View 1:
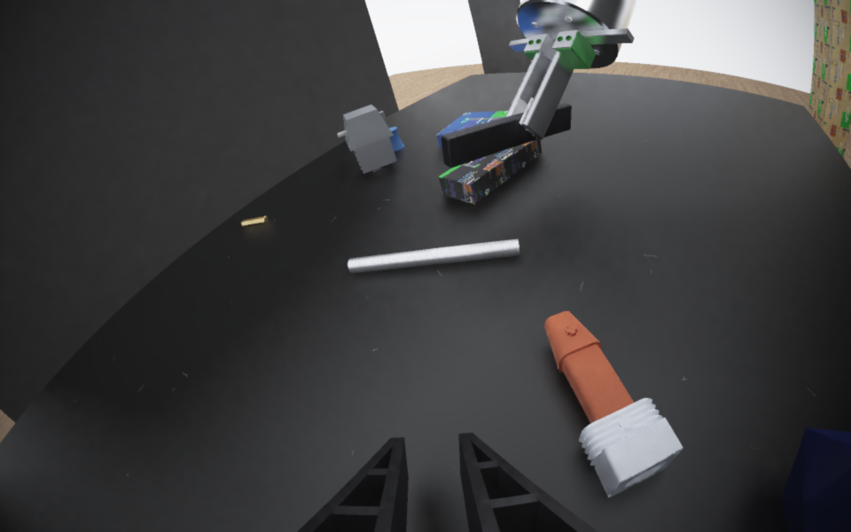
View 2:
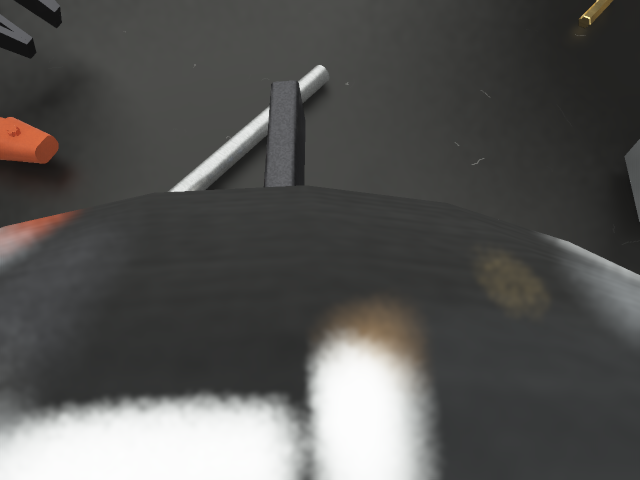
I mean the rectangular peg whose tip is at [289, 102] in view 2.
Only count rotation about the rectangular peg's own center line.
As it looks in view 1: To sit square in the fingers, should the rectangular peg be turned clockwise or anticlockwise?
anticlockwise

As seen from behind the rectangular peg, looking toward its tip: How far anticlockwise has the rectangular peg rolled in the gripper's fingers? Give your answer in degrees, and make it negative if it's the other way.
11

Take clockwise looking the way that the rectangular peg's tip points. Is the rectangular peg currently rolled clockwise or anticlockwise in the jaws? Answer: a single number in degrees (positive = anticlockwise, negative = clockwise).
11

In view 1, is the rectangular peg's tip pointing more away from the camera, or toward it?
toward
